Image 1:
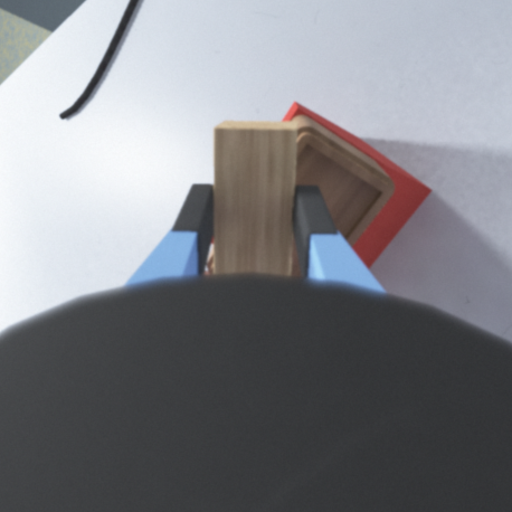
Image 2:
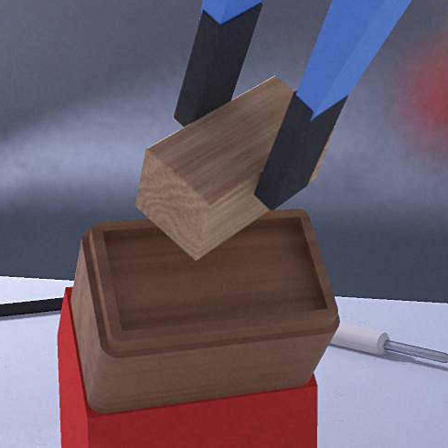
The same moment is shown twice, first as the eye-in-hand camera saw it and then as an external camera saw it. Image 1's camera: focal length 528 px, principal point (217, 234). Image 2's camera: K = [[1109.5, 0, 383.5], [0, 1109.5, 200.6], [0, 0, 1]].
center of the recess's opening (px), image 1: (297, 234)
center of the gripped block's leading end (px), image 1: (259, 195)
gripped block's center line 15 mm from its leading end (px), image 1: (255, 206)
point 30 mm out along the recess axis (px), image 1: (301, 266)
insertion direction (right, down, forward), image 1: [0.10, -0.33, 0.94]
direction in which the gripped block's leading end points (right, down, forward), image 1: [0.16, -0.29, 0.94]
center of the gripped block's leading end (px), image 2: (229, 192)
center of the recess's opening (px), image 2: (216, 270)
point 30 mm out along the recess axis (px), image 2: (239, 207)
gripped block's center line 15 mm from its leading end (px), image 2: (239, 156)
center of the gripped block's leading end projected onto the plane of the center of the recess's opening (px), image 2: (223, 208)
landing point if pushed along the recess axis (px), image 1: (259, 189)

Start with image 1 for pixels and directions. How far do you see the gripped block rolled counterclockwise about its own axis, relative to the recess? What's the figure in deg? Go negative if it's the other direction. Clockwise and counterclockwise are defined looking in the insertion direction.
32

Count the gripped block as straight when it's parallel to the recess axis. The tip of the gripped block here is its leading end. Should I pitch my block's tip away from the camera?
No.

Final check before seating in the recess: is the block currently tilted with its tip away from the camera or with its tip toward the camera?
It is tilted with its tip 2° away from the camera.

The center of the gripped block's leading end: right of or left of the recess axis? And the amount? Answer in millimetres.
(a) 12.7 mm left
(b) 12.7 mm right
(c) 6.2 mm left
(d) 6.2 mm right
a

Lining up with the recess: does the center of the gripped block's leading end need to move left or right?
right

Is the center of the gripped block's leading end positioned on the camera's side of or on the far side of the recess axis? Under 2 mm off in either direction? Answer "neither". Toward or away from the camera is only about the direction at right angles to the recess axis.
camera's side

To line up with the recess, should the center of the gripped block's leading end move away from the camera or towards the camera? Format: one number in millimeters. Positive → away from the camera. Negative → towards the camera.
17.4
